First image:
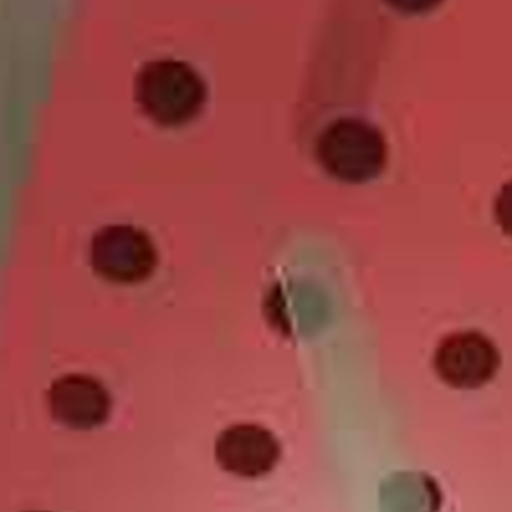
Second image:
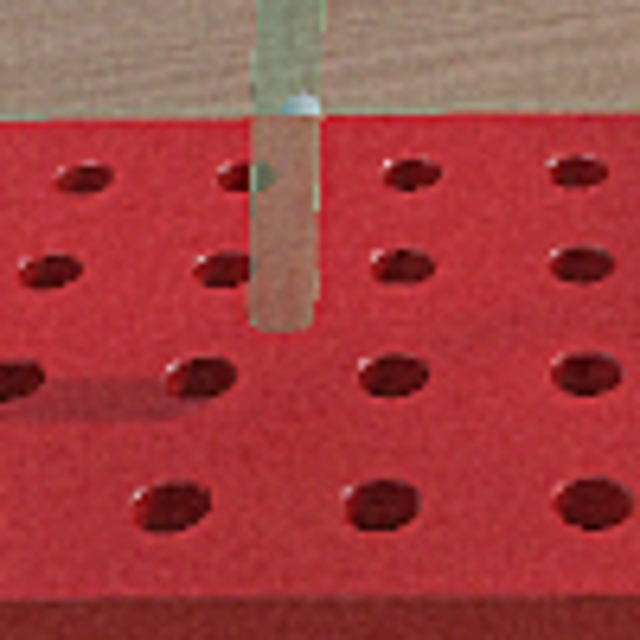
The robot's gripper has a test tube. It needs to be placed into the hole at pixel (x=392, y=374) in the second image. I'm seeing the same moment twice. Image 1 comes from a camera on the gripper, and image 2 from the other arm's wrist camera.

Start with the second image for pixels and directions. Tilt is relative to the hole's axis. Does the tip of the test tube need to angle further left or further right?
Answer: Further right
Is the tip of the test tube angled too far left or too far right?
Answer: Too far left
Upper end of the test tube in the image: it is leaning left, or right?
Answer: right
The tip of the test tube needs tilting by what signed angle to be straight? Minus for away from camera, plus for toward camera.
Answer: -18°
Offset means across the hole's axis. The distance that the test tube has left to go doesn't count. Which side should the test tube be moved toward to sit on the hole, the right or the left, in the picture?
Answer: right
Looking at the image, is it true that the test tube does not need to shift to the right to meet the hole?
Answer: No
